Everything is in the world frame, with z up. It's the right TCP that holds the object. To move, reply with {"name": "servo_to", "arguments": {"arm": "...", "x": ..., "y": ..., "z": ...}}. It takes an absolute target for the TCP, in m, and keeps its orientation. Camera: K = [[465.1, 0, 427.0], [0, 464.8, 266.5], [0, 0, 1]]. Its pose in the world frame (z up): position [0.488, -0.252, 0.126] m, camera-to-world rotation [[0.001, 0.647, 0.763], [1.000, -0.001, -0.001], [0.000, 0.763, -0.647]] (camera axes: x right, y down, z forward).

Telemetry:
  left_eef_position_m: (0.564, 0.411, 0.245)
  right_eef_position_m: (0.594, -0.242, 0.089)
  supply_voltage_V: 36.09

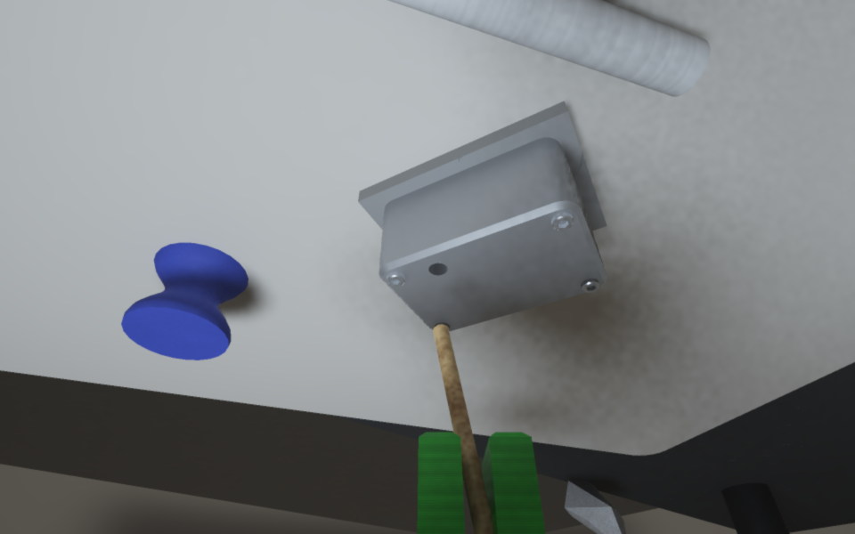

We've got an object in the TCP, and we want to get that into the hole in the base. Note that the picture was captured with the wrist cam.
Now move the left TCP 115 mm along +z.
{"name": "servo_to", "arguments": {"arm": "left", "x": 0.564, "y": 0.411, "z": 0.360}}
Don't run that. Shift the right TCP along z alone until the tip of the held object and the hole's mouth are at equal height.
{"name": "servo_to", "arguments": {"arm": "right", "x": 0.594, "y": -0.242, "z": 0.068}}
